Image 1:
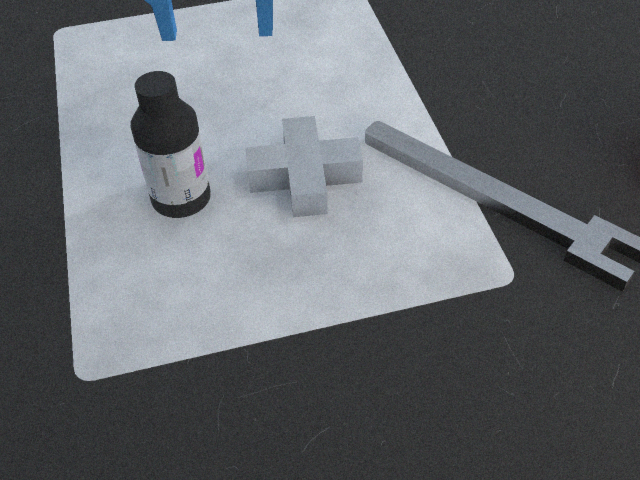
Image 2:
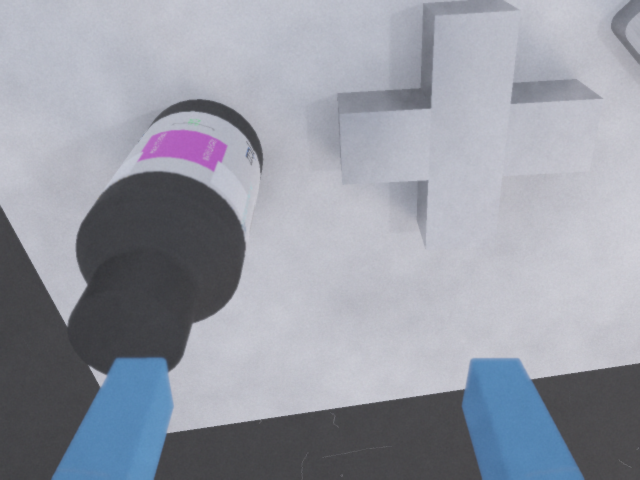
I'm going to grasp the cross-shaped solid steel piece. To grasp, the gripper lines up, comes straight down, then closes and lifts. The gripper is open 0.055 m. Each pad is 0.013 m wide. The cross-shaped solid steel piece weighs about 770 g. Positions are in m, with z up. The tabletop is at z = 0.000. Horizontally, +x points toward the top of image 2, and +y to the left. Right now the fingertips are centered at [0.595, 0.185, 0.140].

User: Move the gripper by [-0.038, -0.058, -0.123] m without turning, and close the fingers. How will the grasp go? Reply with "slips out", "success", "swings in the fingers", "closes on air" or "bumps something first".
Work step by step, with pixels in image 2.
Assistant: Open fingertips: [393, 230] and [531, 230]
Their height above the table: 0.017 m
Way in: clear.
The fingers overlap it by 0.007 m from their tips.
Width at the pads: 0.027 m
Once gripped, the pads press on it head-on.
Weight: about 770 g
Center of mass: [460, 131], 0.040 m horizontally from the middle of where it's gripped
That's more twist than the pads can resist.
Answer: swings in the fingers

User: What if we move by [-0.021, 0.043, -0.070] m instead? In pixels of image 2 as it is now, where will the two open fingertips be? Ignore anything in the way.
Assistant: [87, 268] and [266, 268]

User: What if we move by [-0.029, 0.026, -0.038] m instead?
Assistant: [115, 360] and [322, 360]
